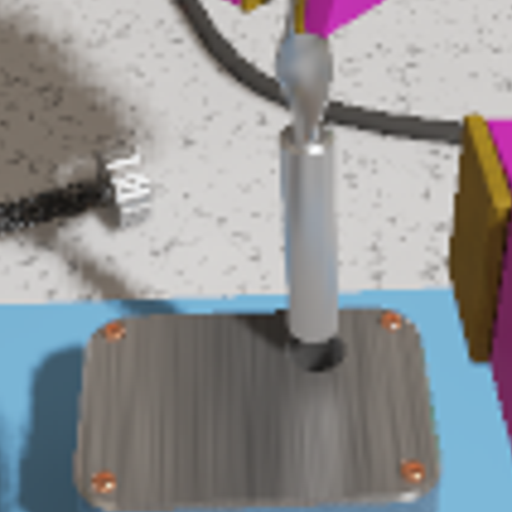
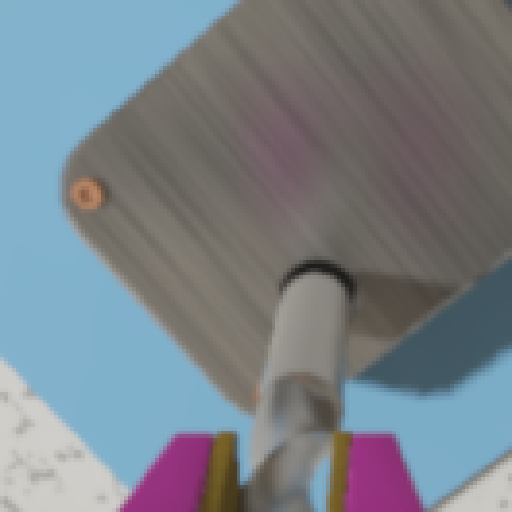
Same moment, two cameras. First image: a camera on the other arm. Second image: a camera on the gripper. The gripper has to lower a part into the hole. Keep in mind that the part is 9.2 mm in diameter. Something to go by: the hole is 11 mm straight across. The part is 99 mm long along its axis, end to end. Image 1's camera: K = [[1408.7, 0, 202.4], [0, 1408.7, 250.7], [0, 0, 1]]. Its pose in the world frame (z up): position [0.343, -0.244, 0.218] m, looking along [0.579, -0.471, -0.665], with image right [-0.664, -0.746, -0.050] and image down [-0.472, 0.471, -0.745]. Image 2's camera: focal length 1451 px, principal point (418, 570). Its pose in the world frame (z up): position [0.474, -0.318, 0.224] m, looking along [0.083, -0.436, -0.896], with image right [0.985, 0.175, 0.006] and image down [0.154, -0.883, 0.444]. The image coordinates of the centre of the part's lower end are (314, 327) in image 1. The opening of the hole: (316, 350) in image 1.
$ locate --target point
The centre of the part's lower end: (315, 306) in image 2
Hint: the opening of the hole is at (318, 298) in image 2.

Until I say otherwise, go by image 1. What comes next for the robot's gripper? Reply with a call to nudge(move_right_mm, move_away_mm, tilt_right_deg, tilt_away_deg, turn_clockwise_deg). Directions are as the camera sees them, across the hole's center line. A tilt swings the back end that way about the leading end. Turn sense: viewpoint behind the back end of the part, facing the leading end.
nudge(0.4, 0.6, 2, 0, 0)
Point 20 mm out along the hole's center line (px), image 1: (316, 270)
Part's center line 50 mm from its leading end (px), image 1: (304, 105)
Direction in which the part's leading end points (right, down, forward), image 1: [0.08, 0.74, 0.67]
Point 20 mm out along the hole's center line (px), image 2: (309, 343)
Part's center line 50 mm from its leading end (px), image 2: (297, 434)
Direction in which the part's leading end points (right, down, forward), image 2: [-0.03, -0.42, 0.91]
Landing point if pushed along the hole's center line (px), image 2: (318, 293)
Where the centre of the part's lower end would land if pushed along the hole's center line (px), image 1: (313, 352)
